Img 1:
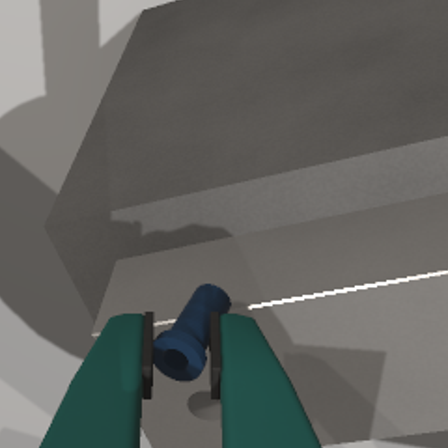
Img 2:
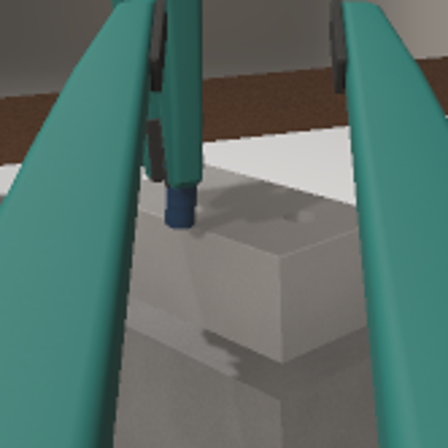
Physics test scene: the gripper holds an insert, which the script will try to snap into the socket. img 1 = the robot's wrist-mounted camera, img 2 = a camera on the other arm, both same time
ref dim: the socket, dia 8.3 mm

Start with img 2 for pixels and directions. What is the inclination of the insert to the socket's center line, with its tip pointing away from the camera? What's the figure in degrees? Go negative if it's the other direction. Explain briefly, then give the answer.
Tip at [180, 221]
10 mm back along its center line: [182, 182]
If it were straight, that would be at [178, 178]
The difference has a component of 2.8 px nearer to the camera
At about 1.27 px/mm, that's 2.8 / 1.27 = 2.2 mm
Its back end leans asin(2.2 / 10) = 13° that way, so its tip points further from the camera
Final answer: 13
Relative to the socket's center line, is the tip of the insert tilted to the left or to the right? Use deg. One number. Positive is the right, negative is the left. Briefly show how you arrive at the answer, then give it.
Tip at [180, 221]
10 mm back along its center line: [182, 182]
If it were straight, that would be at [178, 178]
The difference has a component of 3.9 px to the right
At about 4.51 px/mm, that's 3.9 / 4.51 = 0.9 mm
Its back end leans asin(0.9 / 10) = 5° that way, so its tip points to the left
Final answer: -5
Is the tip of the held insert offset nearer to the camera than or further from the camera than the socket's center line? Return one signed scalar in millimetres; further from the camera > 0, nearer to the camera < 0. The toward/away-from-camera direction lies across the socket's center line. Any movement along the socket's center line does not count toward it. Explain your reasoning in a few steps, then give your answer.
Img 2: tip at [180, 221], socket at [300, 216]
Img 1: tip at [212, 300], socket at [208, 406]
Let g be the gap along the axis, d the offset away from img 2's camera, and s the offset to the right in img 2
s ≈ -27.7 mm
In img 2 it looks -0.7 mm out along the axis: 0.95 g + 0.31 d + 0.02 s = -0.7
In img 1 it looks -2.6 mm across the axis (right is positive): 0.97 d - 0.25 s = -2.6
Solving: g = 3.1 mm, d = -9.8 mm
Final answer: -9.8
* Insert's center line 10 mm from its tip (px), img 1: [190, 335]
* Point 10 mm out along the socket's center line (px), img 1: [200, 444]
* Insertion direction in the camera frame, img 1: [0.15, -0.64, 0.75]
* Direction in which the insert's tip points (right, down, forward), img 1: [0.38, -0.60, 0.70]
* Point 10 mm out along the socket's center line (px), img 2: [299, 175]
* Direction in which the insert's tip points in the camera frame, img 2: [-0.07, 0.94, 0.32]
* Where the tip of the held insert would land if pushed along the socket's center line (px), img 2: [180, 234]
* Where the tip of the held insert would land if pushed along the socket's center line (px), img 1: [214, 289]
